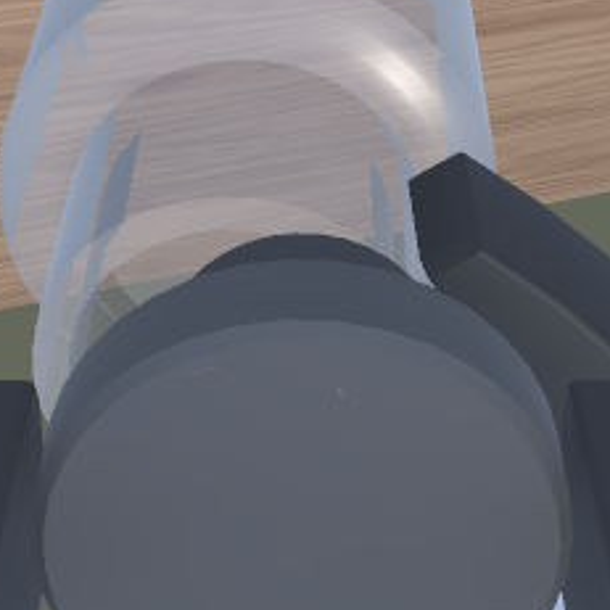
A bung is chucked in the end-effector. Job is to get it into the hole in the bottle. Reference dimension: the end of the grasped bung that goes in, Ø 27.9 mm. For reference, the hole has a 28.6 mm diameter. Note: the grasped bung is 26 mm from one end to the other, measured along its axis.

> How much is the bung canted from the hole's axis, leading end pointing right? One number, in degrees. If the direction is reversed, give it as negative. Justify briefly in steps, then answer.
Leading end at (302,354)
20 mm back along its center line: (302,502)
If it were straight, that would be at (298,502)
The difference has a component of 3.6 px right
At about 13.41 px/mm, that's 3.6 / 13.41 = 0.3 mm
Its rear end leans asin(0.3 / 20) = 1° that way, so its leading end points left
Answer: -1
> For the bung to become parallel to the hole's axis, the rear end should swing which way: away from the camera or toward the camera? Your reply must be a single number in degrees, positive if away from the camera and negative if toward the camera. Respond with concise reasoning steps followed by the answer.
If it were straight, the bung would be seen about 34° from end-on
It's seen about 33° from end-on
Its rear end leans 34 - 33 = 1° toward the camera, so its leading end points away from the camera
Answer: 1
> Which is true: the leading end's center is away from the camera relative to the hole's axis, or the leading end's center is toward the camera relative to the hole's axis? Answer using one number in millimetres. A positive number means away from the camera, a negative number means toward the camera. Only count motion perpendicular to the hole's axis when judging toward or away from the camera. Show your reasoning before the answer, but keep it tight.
Leading end at (302,354), hole at (234,374)
Gap along the axis ≈ 3.4 mm
Pushed straight in, it lands at (302,332)
Its miss has a component of 45.6 px toward the camera
Scale that way ≈ 9.74 px/mm
Offset = 45.6 / 9.74 = 4.7 mm
Answer: -4.7
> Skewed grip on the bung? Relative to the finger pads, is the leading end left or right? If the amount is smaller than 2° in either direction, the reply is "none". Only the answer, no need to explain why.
none
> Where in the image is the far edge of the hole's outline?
(229,504)
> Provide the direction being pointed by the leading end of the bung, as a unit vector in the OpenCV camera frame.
[-0.01, -0.56, 0.83]
